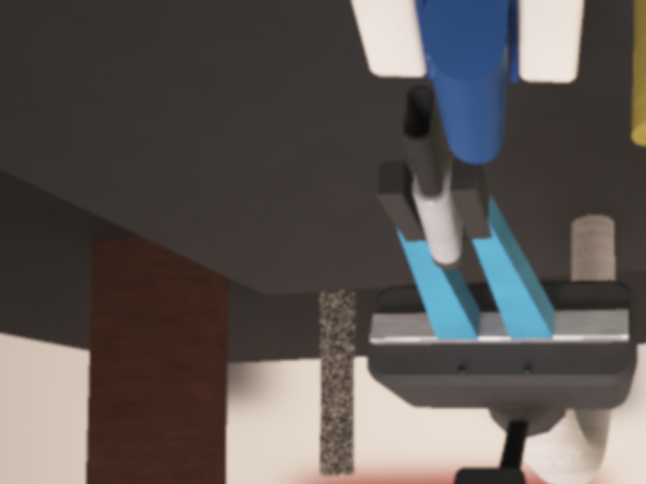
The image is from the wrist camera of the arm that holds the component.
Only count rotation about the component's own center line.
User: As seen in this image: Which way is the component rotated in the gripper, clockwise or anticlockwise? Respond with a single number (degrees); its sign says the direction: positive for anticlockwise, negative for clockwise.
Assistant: -3
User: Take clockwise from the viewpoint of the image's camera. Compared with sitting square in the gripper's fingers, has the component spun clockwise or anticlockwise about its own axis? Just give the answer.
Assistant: clockwise
